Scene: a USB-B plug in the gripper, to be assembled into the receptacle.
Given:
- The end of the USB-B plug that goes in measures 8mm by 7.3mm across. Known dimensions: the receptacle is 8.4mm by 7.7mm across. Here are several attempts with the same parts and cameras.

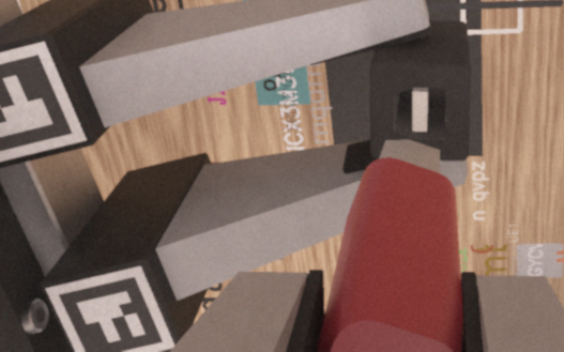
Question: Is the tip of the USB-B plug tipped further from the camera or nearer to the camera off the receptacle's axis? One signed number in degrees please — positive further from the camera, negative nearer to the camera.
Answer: 2.9
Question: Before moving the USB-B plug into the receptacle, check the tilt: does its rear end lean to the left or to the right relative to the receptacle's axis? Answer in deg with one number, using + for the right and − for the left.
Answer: 0.8
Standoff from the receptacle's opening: 0.0102 m

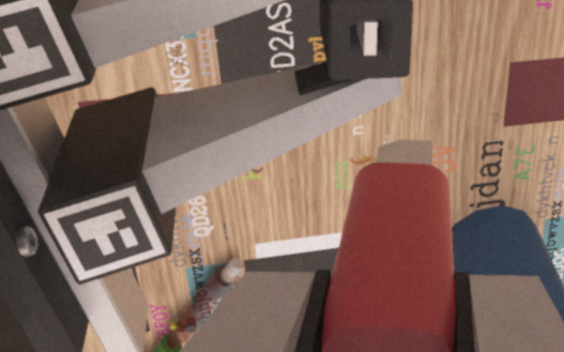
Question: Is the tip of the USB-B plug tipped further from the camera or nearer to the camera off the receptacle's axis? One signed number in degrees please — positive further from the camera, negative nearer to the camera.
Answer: 12.0
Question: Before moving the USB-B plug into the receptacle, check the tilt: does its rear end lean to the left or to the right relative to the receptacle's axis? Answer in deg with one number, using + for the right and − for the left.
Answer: -9.3
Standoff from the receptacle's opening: 0.0363 m

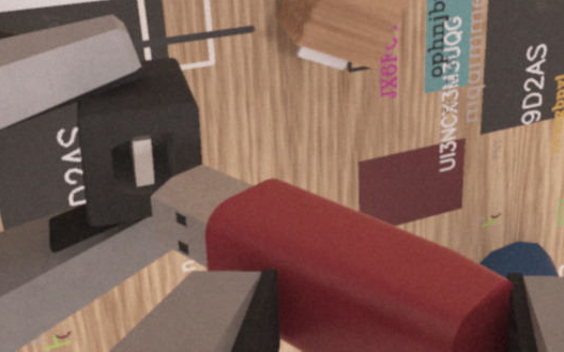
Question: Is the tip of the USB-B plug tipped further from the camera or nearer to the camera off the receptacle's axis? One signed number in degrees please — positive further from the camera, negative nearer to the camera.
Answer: -4.9
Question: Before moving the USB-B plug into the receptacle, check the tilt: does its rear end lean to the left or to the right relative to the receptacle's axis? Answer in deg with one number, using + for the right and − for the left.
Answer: 29.2
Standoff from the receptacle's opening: 0.0123 m

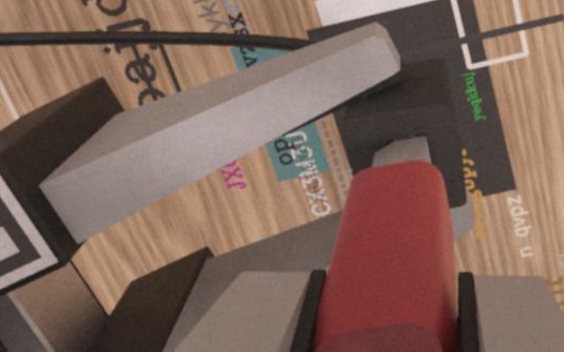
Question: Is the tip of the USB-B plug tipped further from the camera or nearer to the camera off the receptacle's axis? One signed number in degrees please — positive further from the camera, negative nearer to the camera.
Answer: -0.1
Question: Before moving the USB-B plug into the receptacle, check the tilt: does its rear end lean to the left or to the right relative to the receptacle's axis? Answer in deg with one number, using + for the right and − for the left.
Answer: -0.1
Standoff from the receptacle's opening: 0.0008 m

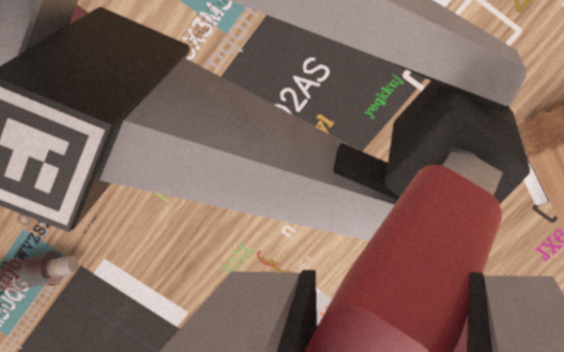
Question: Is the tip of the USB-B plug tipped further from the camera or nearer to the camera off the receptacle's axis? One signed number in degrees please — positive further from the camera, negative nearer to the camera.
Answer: 4.6
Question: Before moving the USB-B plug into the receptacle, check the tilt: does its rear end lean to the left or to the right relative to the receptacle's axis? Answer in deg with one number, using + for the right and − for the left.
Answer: -13.3
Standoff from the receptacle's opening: 0.0034 m

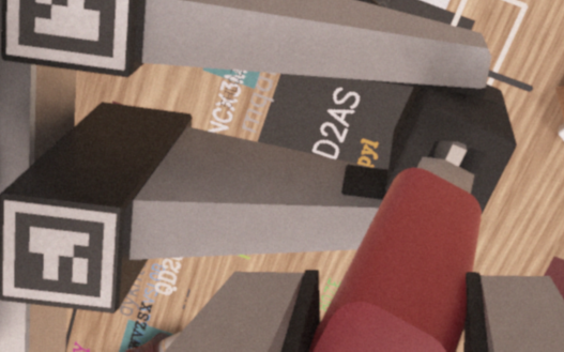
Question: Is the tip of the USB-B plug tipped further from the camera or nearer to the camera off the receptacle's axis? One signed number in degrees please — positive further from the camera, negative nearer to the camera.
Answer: 5.4
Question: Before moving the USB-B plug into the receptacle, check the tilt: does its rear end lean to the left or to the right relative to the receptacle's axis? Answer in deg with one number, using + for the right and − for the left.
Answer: -7.1
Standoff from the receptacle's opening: 0.0073 m

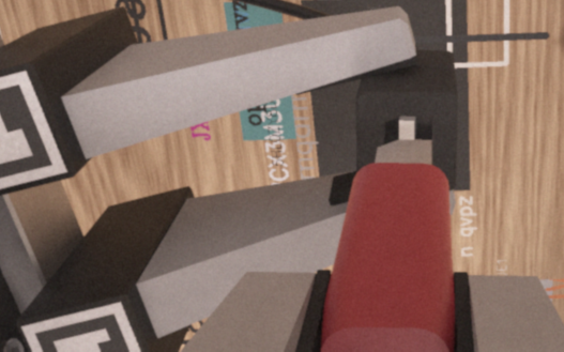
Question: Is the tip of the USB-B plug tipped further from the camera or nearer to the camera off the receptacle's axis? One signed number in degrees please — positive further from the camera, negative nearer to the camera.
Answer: 0.0
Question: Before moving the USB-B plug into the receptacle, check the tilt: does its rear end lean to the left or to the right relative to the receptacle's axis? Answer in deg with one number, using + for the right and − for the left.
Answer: 0.0
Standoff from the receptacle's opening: 0.0081 m

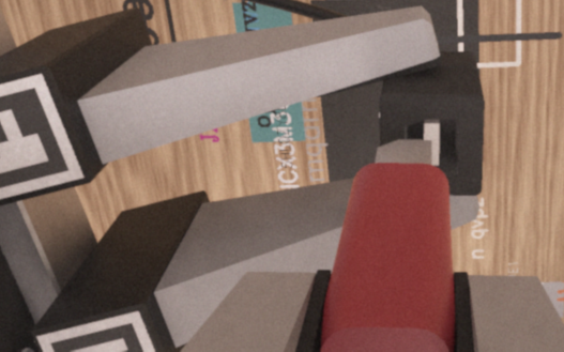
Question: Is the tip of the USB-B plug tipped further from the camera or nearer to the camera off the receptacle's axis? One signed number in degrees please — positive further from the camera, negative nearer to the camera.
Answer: 0.0
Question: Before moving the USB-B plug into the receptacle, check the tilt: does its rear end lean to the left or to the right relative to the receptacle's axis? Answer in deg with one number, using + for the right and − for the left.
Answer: 0.0
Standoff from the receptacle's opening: 0.0052 m
